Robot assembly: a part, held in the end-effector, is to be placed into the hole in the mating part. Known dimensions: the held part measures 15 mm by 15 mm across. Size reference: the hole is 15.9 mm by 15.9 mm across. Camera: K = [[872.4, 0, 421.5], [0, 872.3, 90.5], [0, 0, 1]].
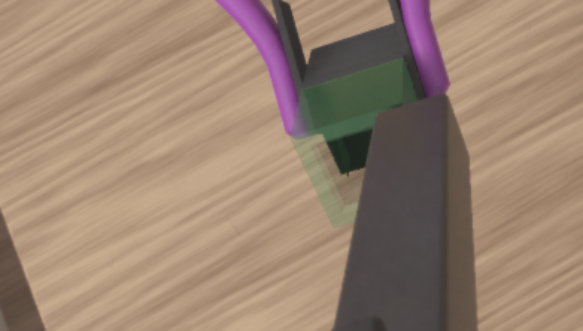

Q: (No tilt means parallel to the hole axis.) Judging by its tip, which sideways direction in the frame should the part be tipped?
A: Left
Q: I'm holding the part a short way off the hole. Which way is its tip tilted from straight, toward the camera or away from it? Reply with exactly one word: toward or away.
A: away
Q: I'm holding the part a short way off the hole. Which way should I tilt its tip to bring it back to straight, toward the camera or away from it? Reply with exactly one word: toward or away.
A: toward
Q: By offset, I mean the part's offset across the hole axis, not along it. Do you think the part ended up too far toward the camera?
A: Yes
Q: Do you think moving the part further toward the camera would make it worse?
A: Yes
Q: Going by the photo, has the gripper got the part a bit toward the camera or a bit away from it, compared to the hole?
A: A bit toward the camera, 11 mm.
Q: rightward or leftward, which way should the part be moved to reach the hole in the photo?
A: leftward
